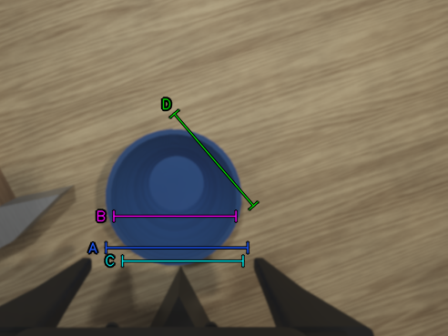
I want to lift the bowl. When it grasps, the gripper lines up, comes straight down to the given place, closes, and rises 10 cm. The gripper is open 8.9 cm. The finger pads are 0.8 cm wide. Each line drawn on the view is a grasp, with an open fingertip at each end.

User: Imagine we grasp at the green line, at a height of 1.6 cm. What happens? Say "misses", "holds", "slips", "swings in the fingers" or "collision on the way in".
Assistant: slips
